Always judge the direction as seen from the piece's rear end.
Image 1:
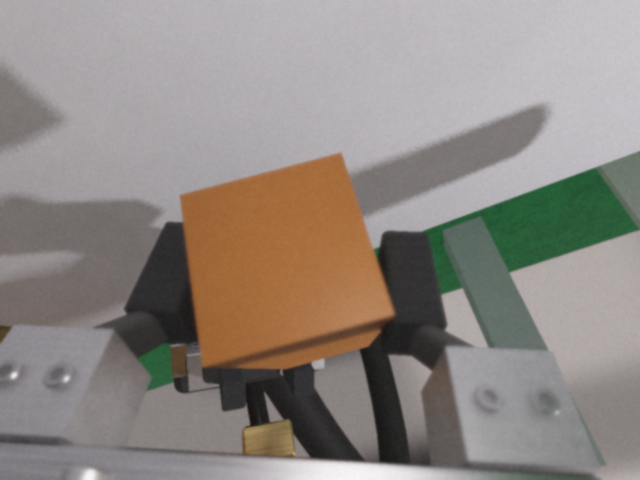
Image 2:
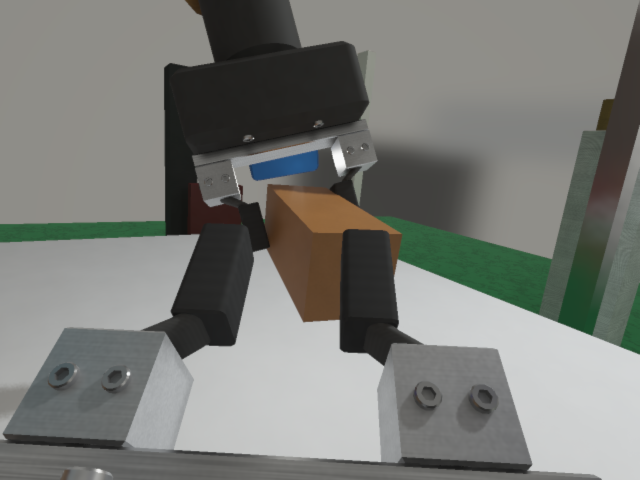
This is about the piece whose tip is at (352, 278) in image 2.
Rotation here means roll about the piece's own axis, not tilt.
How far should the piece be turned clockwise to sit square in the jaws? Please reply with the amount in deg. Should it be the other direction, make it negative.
17
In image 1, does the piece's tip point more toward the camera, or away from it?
Away
